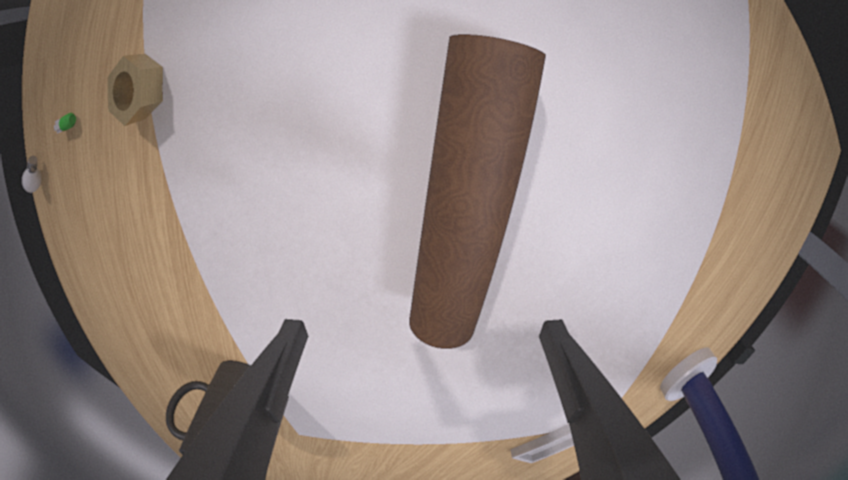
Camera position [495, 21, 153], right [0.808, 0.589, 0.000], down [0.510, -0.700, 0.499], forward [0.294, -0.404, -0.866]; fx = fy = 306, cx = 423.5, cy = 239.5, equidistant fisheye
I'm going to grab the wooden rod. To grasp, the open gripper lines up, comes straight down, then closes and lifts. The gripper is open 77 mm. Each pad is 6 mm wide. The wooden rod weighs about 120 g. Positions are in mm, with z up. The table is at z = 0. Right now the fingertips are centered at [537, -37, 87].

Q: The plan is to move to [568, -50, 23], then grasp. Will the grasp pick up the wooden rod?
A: Yes

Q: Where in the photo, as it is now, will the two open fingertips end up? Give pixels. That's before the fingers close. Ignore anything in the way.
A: [384, 280] and [524, 279]

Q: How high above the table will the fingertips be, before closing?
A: 23 mm
